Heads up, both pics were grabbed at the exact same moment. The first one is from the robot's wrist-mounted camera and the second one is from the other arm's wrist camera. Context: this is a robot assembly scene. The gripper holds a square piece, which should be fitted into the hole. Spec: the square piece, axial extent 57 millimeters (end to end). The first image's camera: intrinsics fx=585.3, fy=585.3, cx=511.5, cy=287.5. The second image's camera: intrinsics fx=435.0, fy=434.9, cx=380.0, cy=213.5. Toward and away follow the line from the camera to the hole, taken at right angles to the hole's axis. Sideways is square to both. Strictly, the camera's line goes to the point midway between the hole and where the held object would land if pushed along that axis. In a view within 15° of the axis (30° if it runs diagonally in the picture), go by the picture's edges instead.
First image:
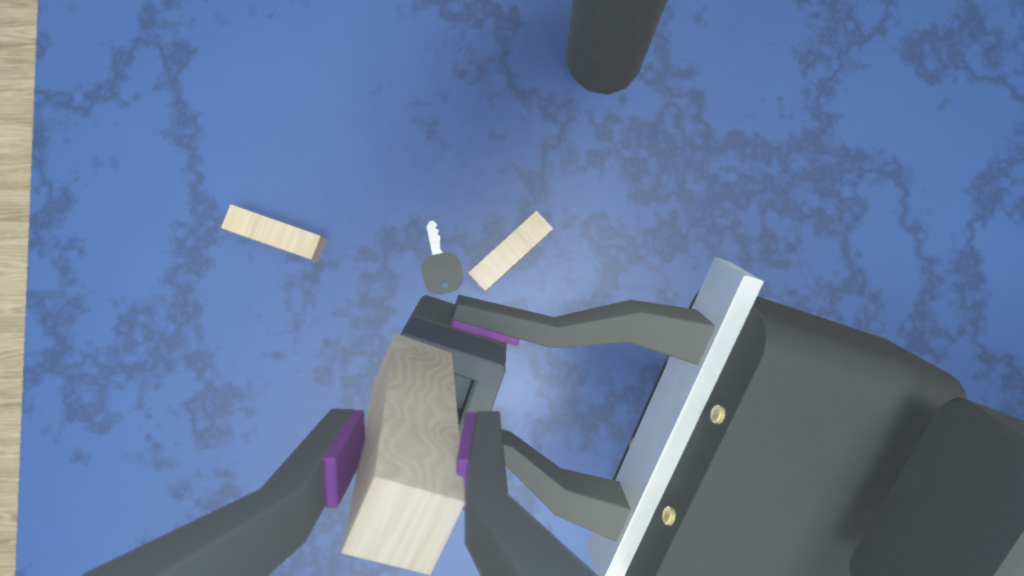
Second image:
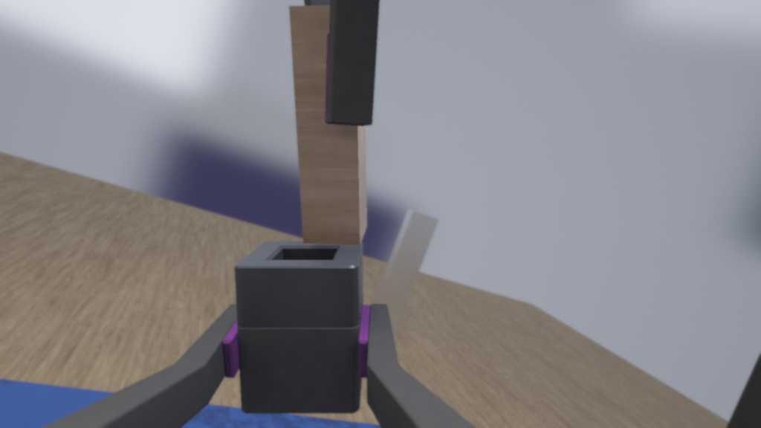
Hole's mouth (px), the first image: (437, 398)
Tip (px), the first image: (412, 369)
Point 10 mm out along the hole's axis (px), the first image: (431, 417)
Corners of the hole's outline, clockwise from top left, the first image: (417, 364), (474, 382), (456, 432), (400, 415)
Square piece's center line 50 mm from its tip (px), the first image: (404, 500)
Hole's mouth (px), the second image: (305, 251)
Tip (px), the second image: (336, 234)
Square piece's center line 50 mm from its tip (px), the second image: (329, 40)
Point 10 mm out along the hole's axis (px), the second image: (304, 213)
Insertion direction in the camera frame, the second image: [0.00, 0.99, 0.14]
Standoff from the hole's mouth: 3.0 mm
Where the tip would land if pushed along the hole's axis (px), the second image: (336, 245)
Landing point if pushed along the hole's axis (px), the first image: (414, 364)

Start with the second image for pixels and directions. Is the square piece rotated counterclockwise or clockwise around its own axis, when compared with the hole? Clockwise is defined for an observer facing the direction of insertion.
Clockwise

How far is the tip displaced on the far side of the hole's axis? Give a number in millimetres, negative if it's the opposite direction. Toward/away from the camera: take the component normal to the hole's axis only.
+7.2

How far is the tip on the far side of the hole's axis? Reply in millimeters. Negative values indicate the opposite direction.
+7.2

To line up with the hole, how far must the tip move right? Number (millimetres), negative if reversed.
-8.3

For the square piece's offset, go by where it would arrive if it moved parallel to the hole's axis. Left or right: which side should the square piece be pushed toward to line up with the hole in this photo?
left

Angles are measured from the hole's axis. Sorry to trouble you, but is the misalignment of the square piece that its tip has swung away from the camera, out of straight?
Yes

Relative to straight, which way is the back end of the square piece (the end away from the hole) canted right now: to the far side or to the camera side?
Camera side

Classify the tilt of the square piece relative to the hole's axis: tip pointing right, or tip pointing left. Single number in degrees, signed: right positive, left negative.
+1.4

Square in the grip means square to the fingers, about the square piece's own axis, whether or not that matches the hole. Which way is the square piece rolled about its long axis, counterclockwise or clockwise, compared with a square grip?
Clockwise
